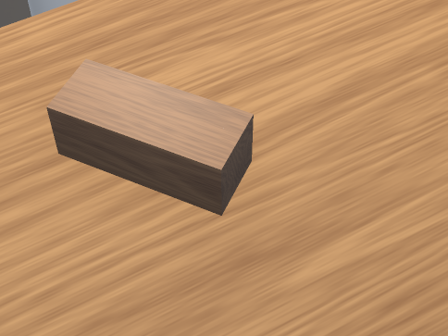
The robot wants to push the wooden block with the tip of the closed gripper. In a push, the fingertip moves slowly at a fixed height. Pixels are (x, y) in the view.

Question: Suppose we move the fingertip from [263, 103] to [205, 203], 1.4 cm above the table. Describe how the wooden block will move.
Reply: It slides, and turns clockwise by about 40° (seen from above).
